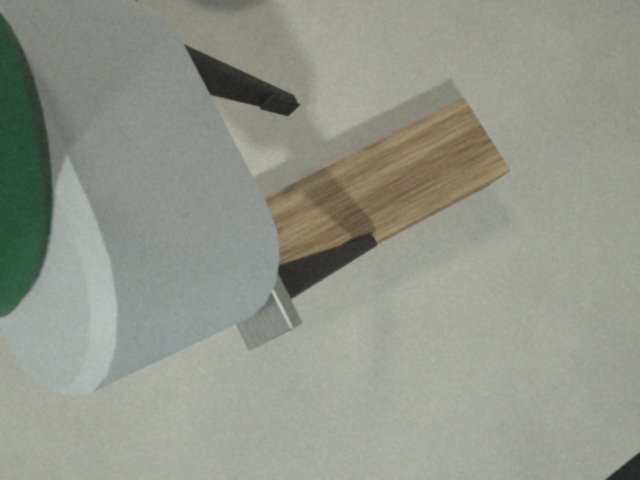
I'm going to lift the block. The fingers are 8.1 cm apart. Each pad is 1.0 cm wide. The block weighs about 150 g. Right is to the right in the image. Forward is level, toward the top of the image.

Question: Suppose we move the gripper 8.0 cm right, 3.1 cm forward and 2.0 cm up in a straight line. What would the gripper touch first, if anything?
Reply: Nothing
